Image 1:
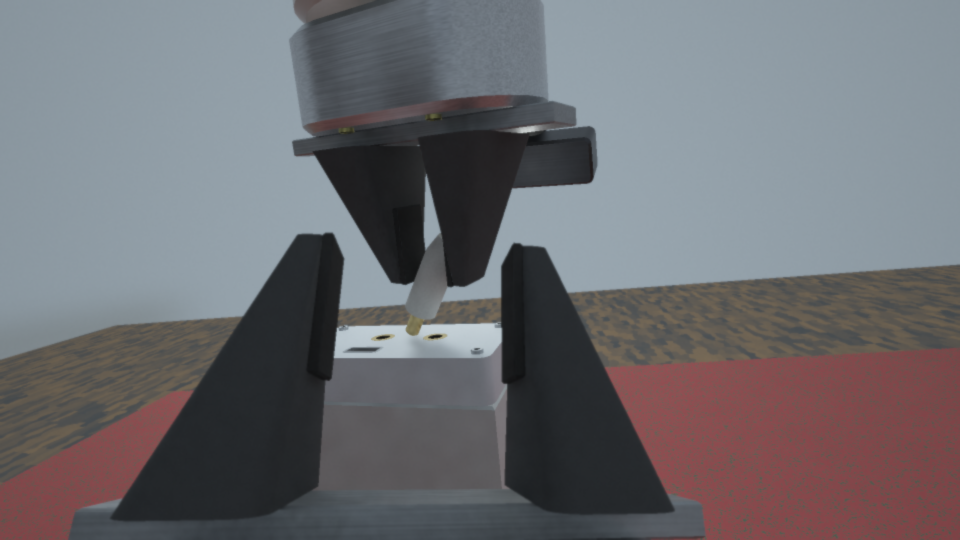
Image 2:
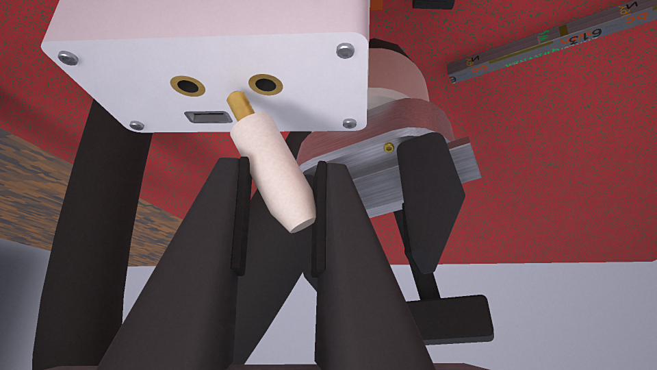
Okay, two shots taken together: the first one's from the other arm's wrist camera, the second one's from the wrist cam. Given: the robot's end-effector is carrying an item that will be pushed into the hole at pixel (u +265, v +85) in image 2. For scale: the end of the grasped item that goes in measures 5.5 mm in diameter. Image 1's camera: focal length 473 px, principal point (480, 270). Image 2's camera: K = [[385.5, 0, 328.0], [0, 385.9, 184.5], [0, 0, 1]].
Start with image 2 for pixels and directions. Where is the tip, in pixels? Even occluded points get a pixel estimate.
(234, 95)
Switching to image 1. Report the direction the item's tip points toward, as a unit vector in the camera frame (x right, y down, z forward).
[-0.37, 0.85, 0.38]
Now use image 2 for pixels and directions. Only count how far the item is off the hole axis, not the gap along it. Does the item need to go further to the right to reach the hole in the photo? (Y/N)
Y
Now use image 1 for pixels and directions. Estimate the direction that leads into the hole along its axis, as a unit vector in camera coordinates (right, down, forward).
[0.09, 0.99, 0.13]
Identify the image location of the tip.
(411, 332)
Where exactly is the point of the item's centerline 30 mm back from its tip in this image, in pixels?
(437, 267)
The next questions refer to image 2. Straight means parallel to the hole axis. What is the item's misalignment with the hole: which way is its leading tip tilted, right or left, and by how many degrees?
Left, 31.4 degrees
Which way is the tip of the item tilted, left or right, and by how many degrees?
Left, 31.4 degrees
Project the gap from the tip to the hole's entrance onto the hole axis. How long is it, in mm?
2.2 mm
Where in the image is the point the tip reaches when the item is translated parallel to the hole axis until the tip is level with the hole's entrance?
(235, 89)
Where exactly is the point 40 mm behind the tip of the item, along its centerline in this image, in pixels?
(299, 216)
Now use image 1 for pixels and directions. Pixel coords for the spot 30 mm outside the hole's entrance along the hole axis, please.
(427, 260)
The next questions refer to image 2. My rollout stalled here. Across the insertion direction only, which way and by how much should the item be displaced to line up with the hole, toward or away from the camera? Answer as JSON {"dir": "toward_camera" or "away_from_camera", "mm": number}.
{"dir": "toward_camera", "mm": 4.7}
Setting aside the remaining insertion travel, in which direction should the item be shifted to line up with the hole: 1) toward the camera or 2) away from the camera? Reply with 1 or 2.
1
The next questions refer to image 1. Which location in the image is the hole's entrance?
(435, 336)
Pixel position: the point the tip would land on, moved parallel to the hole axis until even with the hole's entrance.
(412, 338)
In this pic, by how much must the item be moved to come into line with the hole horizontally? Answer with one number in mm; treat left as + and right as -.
-9.1 mm
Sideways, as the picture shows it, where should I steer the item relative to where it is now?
Further right
